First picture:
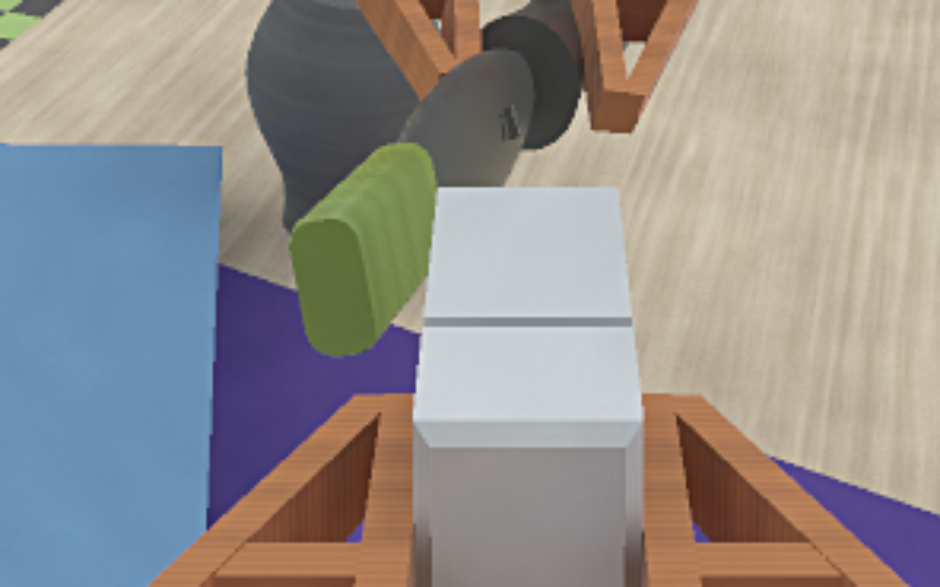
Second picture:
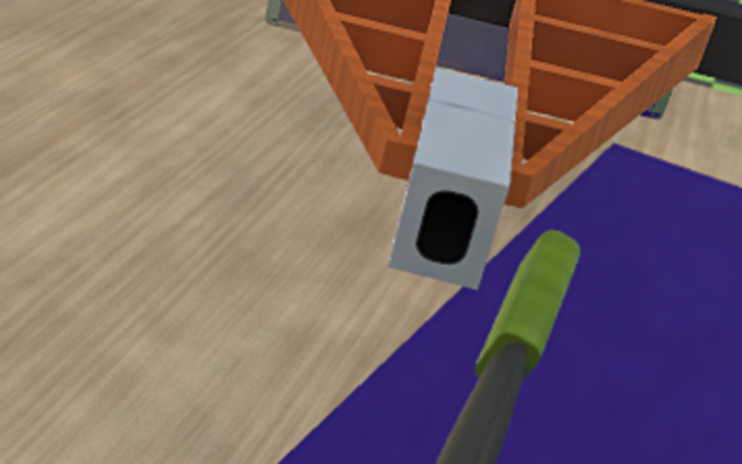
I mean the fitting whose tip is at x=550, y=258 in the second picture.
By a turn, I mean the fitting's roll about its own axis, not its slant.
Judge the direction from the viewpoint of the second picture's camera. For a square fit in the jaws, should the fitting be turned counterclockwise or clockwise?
Counterclockwise

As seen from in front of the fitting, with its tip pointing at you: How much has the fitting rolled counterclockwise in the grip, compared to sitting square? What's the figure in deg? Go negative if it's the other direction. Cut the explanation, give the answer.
21

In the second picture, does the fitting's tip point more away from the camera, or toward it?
Away

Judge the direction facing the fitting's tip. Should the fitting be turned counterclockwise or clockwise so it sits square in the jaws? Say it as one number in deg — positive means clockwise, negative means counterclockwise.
21

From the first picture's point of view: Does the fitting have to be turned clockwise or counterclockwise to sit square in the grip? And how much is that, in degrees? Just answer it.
Clockwise, 21°
